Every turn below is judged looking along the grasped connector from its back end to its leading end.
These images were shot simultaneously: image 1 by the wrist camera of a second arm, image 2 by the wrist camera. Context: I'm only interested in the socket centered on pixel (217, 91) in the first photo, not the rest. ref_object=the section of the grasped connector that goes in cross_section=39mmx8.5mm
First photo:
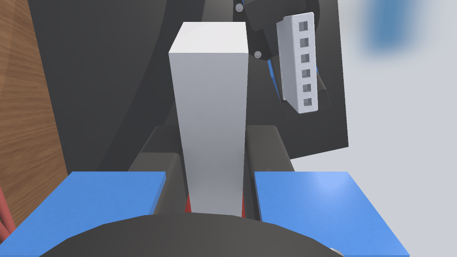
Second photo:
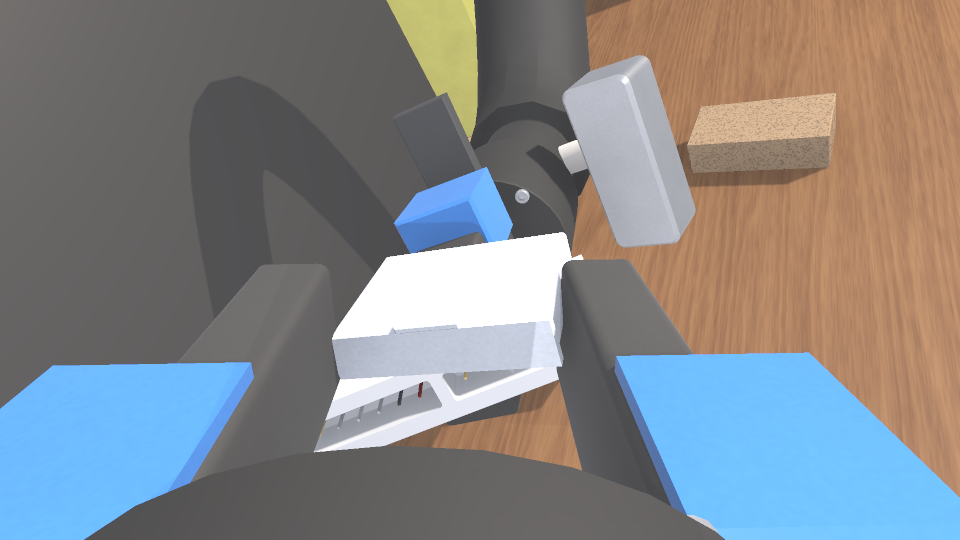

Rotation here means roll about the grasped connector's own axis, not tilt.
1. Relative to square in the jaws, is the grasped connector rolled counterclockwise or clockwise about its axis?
Counterclockwise
